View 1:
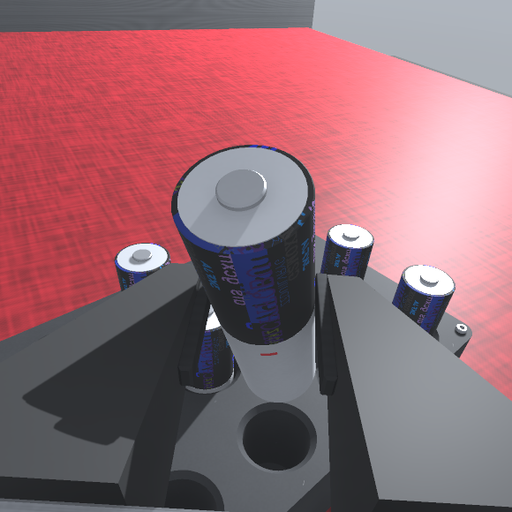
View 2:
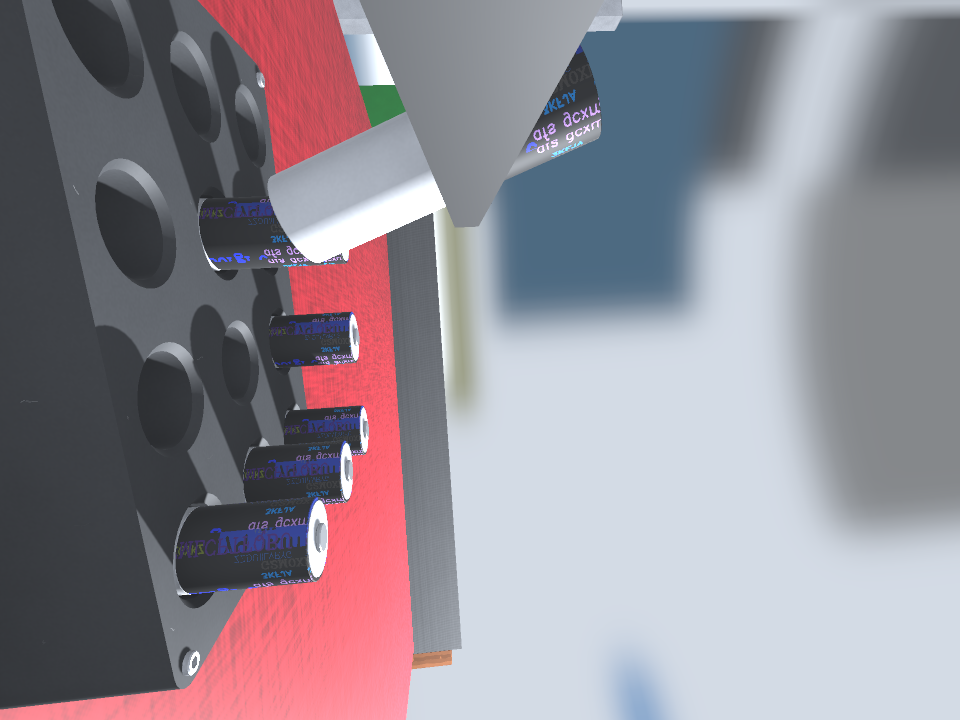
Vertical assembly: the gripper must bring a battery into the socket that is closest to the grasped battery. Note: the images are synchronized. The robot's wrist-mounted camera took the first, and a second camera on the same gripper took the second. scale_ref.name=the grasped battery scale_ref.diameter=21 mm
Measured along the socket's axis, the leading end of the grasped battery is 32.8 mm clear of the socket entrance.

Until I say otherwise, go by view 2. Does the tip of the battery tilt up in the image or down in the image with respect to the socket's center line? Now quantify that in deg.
20 degrees down

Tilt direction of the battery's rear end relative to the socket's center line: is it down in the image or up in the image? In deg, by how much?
20 degrees up

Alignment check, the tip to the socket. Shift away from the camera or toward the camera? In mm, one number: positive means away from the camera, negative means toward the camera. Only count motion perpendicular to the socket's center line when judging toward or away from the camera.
-2.8

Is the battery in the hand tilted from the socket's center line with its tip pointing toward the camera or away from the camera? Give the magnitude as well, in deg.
6 degrees away

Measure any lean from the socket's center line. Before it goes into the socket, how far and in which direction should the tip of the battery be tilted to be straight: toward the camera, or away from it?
6° toward the camera
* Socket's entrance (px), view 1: (277, 435)
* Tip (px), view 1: (279, 367)
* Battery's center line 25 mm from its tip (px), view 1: (271, 330)
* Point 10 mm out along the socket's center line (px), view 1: (279, 418)
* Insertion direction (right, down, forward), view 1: [-0.07, 0.73, 0.68]
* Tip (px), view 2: (296, 221)
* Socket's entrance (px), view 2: (140, 225)
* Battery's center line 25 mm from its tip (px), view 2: (393, 176)
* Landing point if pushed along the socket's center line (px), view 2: (148, 227)
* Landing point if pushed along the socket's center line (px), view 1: (271, 429)
